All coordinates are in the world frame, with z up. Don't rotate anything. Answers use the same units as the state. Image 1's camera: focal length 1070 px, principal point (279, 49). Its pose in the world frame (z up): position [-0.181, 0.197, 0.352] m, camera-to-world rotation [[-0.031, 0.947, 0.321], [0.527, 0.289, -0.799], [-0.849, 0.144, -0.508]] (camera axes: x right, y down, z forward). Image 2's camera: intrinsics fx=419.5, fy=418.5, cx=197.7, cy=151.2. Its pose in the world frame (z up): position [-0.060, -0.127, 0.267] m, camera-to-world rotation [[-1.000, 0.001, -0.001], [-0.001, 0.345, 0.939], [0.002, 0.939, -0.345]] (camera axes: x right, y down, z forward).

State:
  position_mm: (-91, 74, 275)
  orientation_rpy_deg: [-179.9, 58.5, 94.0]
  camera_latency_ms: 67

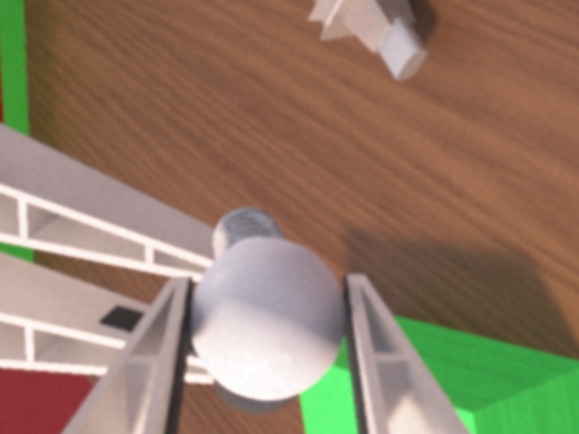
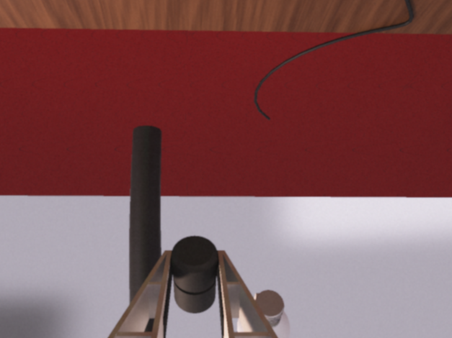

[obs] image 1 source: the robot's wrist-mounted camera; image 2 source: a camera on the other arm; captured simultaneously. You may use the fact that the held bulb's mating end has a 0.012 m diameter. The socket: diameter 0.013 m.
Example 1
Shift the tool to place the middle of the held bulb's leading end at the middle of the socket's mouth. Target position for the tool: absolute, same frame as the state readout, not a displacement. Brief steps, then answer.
Now at (-91, 74, 275)
Move by (30, 0, -3)
x: -91 + 30 = -61
y: 74 + 0 = 74
z: 275 - 3 = 272
So: (-61, 74, 272)
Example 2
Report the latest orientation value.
[-179.9, 58.5, 94.0]
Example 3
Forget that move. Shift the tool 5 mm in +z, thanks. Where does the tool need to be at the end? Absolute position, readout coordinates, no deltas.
(-91, 74, 280)
